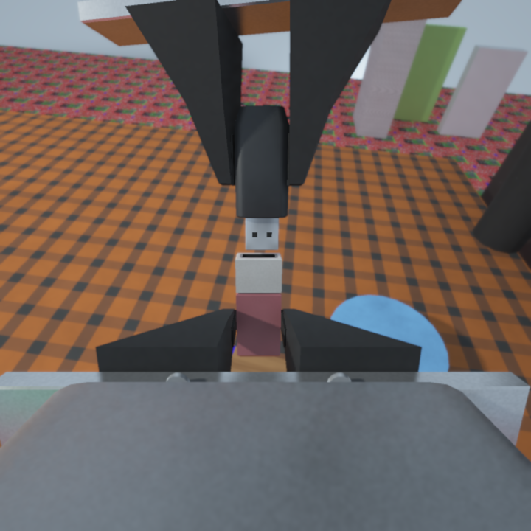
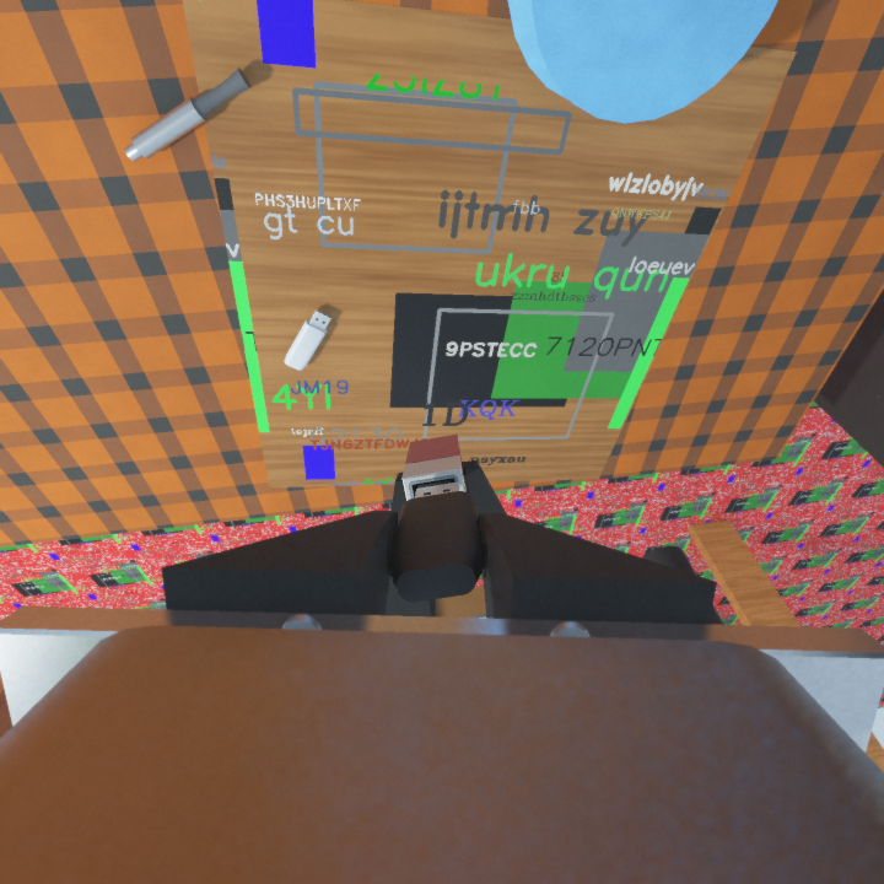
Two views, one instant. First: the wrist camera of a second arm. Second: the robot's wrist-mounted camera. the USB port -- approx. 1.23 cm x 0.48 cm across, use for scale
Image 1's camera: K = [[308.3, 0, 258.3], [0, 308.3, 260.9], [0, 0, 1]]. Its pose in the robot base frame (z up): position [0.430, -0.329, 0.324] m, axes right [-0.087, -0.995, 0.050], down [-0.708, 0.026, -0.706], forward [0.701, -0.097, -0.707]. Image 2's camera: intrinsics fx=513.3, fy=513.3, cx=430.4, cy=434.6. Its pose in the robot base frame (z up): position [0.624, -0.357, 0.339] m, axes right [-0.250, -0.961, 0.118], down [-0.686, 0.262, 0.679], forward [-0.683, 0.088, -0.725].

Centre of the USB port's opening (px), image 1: (258, 255)
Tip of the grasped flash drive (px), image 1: (261, 248)
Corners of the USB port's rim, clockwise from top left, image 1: (242, 254), (274, 254), (275, 257), (242, 257)
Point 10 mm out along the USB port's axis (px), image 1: (258, 229)
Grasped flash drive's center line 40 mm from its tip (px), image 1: (261, 134)
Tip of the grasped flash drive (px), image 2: (438, 492)
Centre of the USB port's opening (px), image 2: (434, 489)
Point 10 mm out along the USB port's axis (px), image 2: (433, 502)
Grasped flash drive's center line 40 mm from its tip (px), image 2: (436, 561)
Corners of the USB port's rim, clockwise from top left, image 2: (411, 484), (454, 477), (457, 493), (414, 500)
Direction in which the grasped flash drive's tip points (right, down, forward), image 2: [0.02, -0.25, 0.97]
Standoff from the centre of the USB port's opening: 2.7 mm
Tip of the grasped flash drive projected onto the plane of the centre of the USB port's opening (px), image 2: (438, 489)
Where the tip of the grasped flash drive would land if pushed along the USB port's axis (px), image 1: (261, 255)
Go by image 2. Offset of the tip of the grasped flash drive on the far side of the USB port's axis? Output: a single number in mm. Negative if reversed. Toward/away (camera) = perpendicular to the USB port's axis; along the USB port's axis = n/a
-0.1
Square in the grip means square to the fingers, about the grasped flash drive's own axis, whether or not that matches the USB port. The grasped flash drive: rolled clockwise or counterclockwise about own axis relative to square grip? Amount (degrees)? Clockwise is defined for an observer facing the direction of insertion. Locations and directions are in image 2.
Counterclockwise, 11°
